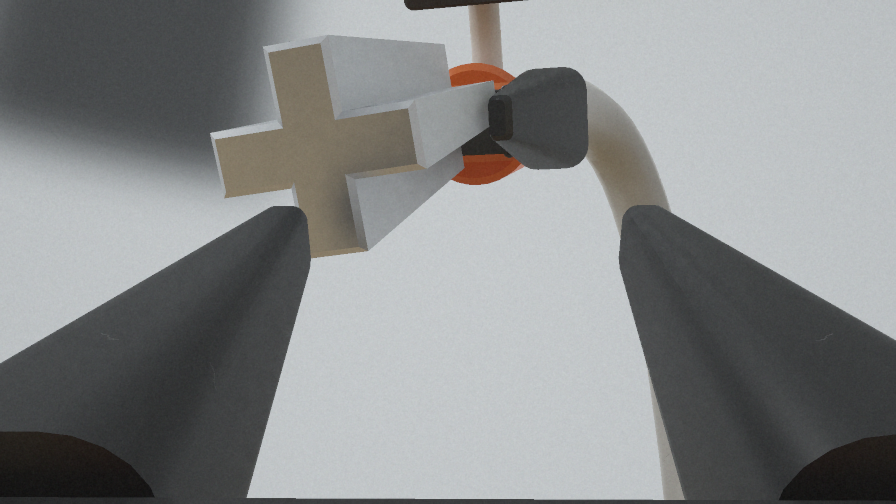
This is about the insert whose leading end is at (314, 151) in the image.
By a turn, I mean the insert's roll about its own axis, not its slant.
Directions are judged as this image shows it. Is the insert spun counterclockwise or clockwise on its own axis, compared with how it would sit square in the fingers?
Counterclockwise
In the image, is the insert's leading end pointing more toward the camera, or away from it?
Toward
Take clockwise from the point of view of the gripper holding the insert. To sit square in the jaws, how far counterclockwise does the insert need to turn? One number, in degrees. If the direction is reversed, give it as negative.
5
